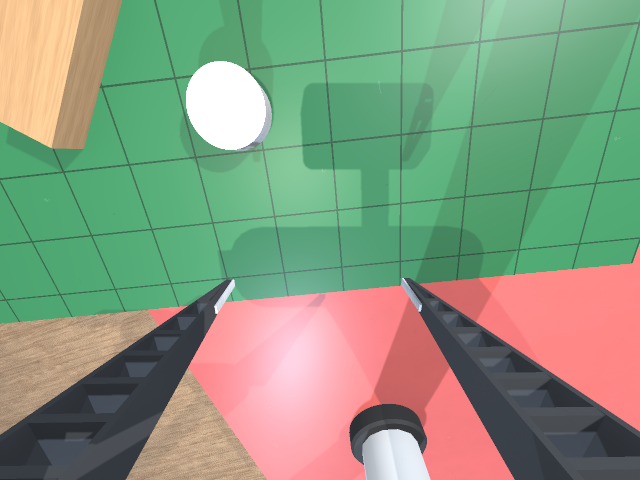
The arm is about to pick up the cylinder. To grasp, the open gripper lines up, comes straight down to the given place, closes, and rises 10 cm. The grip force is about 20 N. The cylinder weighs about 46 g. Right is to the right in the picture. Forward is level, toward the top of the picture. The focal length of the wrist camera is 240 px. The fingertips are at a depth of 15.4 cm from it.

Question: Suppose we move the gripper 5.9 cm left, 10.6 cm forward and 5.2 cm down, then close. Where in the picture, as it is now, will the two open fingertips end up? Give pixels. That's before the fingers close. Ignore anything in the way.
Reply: [156, 111] and [310, 110]

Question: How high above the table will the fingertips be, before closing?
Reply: 1.5 cm

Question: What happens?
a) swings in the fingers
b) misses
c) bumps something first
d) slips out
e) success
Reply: e

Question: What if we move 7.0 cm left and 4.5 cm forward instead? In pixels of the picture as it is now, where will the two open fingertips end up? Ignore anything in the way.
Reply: [104, 213] and [290, 212]

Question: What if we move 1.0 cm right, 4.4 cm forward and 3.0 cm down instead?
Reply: [255, 205] and [407, 205]

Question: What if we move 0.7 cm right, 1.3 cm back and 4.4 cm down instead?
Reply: [262, 270] and [390, 269]

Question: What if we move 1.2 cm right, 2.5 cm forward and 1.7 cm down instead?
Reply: [256, 236] and [414, 235]

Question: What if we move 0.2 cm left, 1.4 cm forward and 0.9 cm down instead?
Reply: [233, 257] and [396, 256]

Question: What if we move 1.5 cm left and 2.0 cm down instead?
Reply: [223, 269] and [372, 267]
